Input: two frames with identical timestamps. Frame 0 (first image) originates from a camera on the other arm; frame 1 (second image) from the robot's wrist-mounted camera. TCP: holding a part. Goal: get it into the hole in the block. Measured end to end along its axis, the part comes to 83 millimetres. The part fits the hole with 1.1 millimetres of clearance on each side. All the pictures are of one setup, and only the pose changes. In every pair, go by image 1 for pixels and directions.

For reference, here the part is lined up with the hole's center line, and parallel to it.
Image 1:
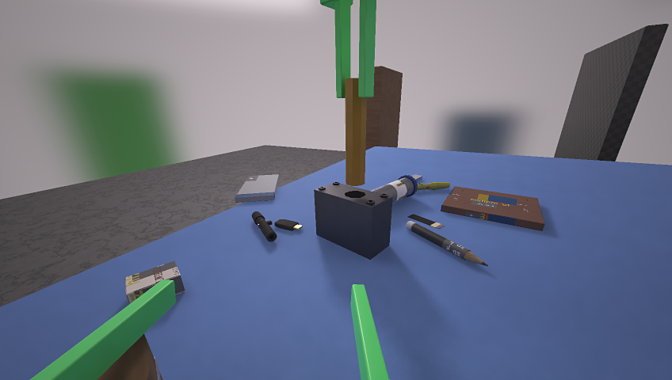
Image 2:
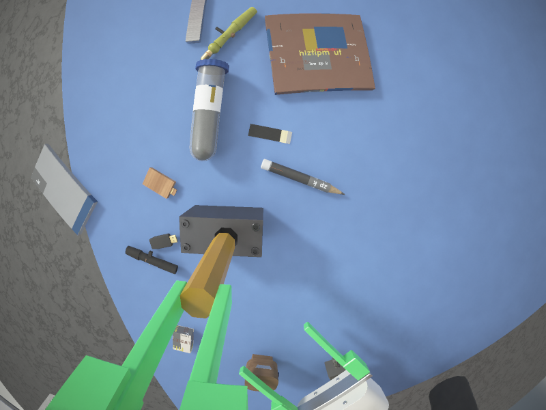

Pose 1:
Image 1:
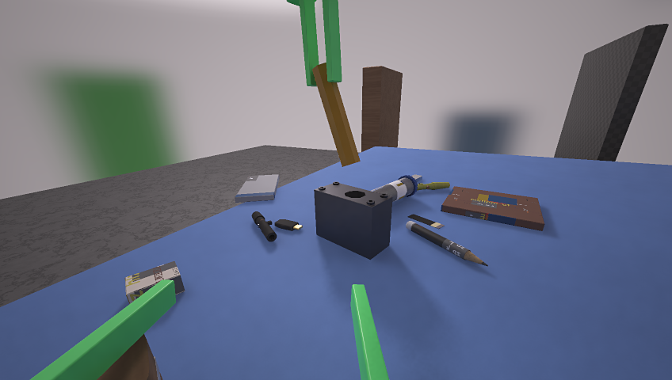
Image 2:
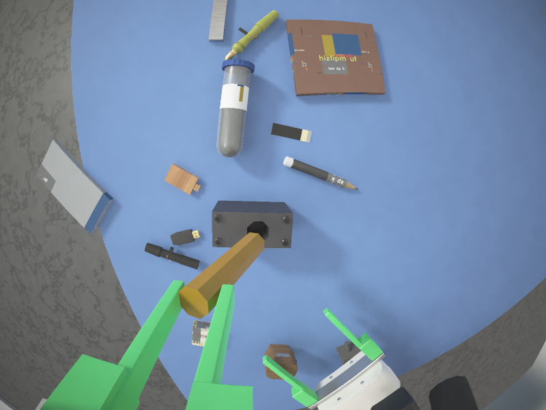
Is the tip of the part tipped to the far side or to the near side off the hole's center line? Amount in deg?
13 degrees to the near side

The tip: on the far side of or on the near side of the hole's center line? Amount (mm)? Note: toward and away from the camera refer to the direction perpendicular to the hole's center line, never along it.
2.6 mm to the far side

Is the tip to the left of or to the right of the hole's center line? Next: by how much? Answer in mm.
3.6 mm left

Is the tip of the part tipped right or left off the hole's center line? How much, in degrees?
17 degrees right

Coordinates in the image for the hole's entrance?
[355, 194]

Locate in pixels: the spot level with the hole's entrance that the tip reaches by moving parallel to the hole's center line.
[351, 193]

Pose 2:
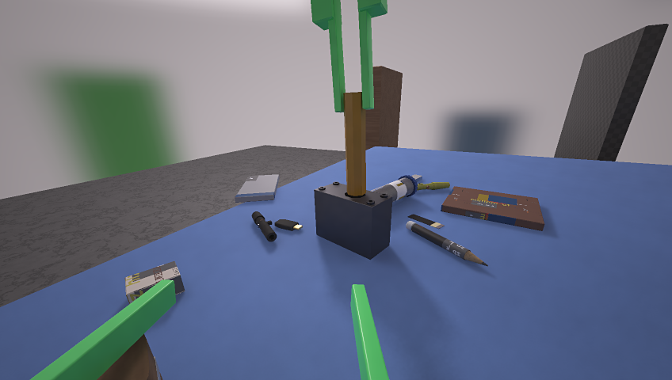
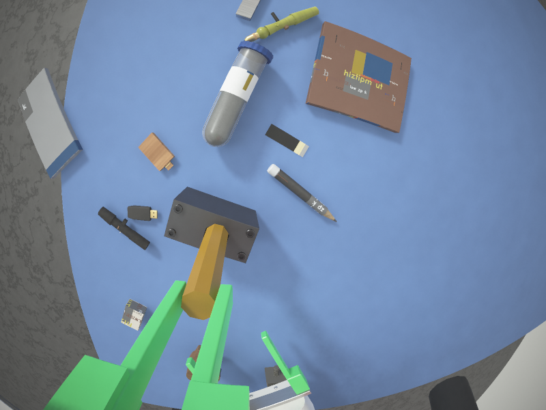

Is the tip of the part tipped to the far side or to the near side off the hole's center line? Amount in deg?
1 degree to the far side

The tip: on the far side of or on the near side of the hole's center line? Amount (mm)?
1.5 mm to the far side

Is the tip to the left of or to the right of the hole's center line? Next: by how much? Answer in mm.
1.2 mm right

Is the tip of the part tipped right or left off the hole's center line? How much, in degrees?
2 degrees right

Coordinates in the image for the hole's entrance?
[355, 194]

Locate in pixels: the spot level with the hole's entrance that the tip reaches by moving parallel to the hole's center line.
[356, 193]

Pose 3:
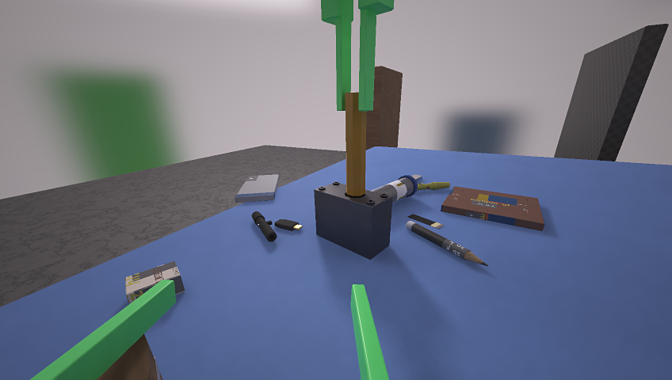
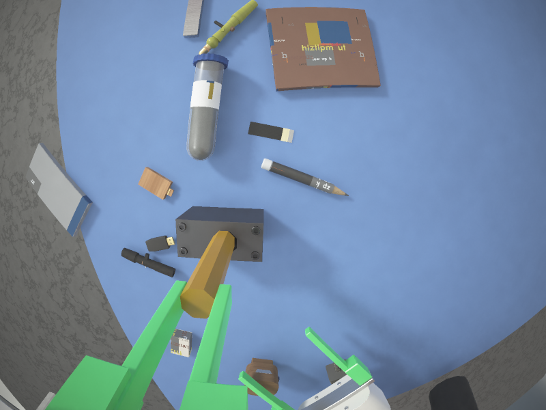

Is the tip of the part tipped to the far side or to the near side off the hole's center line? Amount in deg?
1 degree to the far side

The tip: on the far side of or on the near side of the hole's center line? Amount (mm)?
1.6 mm to the far side

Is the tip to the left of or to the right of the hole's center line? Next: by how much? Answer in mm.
0.5 mm right

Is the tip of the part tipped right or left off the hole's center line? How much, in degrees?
0 degrees

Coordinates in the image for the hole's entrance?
[355, 194]

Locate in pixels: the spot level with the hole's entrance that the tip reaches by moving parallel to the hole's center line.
[355, 193]

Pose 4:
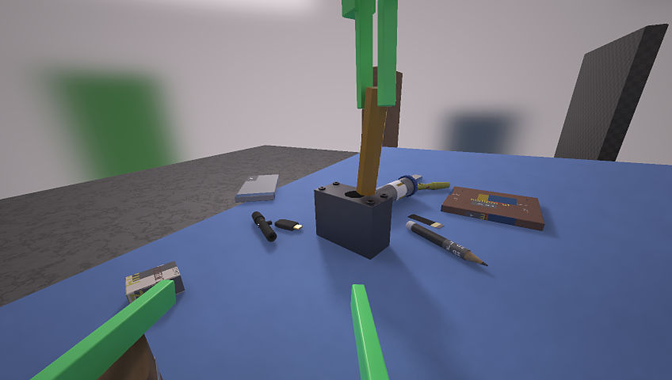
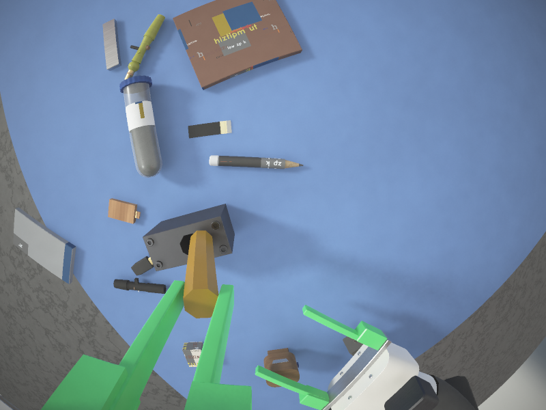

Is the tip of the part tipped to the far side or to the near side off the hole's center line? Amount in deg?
8 degrees to the far side

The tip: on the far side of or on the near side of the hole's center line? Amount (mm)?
3.7 mm to the near side

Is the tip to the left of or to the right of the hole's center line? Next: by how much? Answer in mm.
9.7 mm right

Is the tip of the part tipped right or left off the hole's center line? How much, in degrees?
5 degrees left

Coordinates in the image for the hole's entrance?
[355, 194]

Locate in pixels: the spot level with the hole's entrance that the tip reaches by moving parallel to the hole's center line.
[365, 195]
